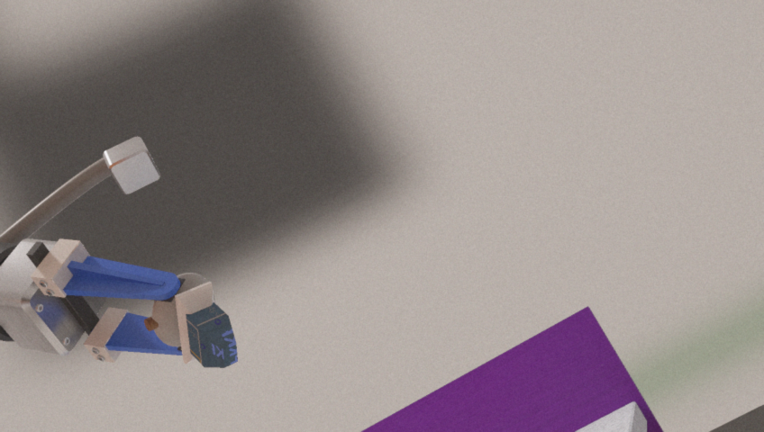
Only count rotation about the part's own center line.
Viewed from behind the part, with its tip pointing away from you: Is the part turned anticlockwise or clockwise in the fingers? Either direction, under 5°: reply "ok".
anticlockwise
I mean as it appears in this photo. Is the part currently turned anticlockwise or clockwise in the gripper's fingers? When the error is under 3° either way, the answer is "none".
clockwise
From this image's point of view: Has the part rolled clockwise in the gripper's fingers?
yes
